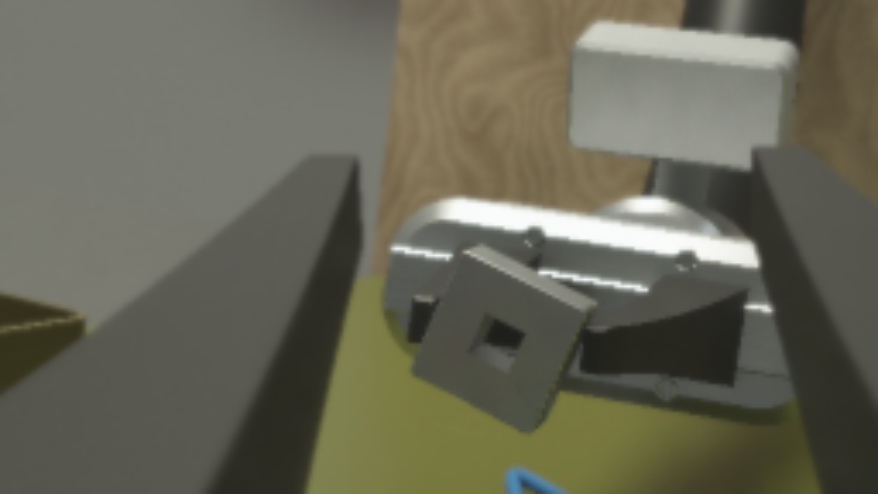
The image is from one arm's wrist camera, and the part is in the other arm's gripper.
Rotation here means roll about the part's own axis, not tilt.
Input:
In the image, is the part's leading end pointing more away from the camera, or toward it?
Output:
toward
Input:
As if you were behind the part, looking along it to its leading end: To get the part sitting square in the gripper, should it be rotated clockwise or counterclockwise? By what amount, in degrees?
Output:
clockwise, 17 degrees
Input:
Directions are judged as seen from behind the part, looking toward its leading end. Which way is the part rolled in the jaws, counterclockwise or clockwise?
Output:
counterclockwise
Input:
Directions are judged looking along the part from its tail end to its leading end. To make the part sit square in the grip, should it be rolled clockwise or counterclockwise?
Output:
clockwise
